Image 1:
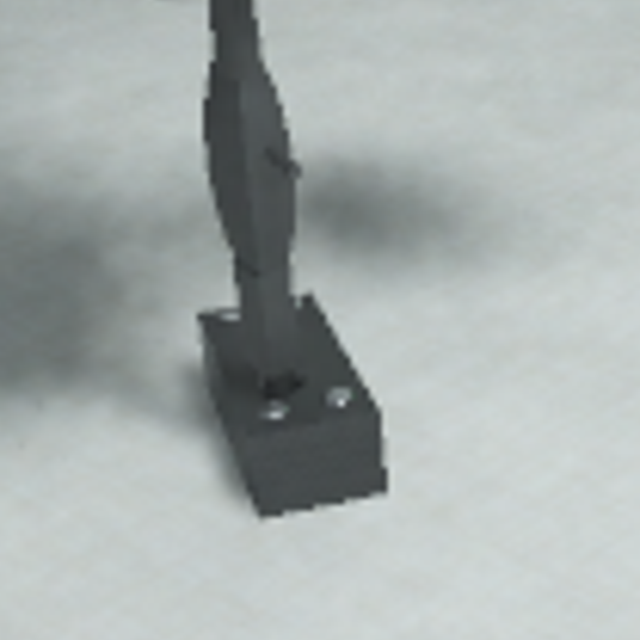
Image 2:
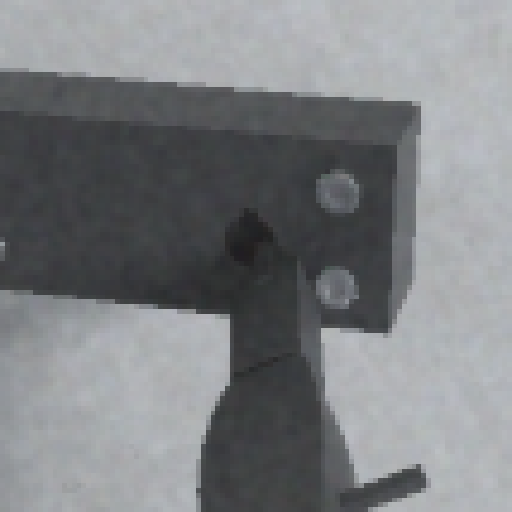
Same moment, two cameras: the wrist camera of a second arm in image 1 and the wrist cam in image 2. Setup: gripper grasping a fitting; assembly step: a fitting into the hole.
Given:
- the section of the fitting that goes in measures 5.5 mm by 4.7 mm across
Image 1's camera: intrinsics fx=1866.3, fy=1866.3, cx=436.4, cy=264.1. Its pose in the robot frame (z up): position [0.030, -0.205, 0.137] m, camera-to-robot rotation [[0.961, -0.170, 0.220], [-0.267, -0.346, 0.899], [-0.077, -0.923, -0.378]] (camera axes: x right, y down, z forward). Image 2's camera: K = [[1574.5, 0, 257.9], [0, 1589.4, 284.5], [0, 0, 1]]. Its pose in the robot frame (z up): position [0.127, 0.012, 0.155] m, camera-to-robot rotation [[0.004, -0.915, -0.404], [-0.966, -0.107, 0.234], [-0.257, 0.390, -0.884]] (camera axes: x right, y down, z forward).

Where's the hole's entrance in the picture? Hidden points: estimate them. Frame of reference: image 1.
(286, 385)
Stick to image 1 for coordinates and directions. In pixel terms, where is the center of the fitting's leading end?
(275, 391)
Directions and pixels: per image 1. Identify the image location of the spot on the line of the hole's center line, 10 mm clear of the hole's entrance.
(278, 325)
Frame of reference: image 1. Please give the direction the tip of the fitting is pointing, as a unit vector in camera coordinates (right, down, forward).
[0.03, 0.80, 0.60]
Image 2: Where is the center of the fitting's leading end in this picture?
(274, 265)
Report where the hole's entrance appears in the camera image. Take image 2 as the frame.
(249, 241)
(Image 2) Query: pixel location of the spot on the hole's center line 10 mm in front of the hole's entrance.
(221, 280)
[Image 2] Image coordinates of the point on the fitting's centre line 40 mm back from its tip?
(279, 486)
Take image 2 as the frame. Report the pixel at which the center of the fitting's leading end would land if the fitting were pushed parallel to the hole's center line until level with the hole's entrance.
(276, 263)
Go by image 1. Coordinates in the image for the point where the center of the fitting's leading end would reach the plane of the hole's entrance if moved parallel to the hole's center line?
(276, 395)
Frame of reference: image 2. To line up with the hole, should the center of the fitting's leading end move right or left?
Left
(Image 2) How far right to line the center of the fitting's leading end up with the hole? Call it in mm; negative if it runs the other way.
-3
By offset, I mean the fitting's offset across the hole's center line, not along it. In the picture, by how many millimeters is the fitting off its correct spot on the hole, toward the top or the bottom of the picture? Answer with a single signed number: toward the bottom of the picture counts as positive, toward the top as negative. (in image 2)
+2 mm
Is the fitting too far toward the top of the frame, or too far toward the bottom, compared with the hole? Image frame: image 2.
Too far toward the bottom
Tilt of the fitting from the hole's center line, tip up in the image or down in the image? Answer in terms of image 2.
Up
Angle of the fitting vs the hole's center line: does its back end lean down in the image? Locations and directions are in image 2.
Yes
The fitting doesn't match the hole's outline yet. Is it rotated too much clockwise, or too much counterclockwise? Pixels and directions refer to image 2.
It's rotated too much counterclockwise.
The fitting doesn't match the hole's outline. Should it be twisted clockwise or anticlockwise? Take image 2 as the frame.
clockwise
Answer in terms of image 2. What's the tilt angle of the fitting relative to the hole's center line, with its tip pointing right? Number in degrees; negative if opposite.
-14.9
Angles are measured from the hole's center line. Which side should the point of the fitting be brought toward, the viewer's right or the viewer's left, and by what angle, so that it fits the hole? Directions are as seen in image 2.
The viewer's right, 14.9°
